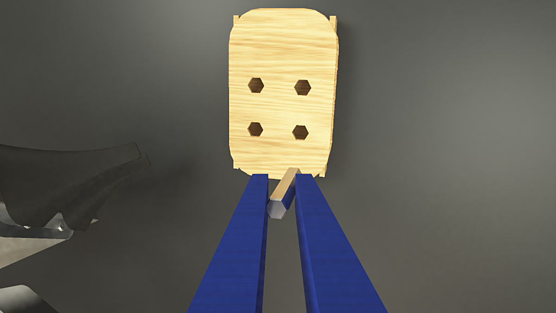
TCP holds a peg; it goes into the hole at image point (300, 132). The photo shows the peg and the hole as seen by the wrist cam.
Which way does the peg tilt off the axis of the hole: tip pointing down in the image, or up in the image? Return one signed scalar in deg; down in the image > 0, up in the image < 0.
0

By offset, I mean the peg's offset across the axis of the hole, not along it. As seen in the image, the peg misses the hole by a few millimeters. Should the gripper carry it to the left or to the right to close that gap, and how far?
To the left, 1.8 mm

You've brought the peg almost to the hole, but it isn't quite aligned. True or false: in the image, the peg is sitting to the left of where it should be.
False

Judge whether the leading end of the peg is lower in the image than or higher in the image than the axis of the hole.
lower

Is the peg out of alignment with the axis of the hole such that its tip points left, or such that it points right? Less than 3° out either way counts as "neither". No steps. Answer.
neither
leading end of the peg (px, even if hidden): (293, 175)
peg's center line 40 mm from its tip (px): (277, 206)
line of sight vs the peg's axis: 20°

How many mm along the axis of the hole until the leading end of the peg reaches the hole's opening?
Unclear from nearly end-on: probably 16 to 37 mm. A look from the side would settle it.
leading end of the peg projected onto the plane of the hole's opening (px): (302, 158)
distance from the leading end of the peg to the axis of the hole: 15.3 mm
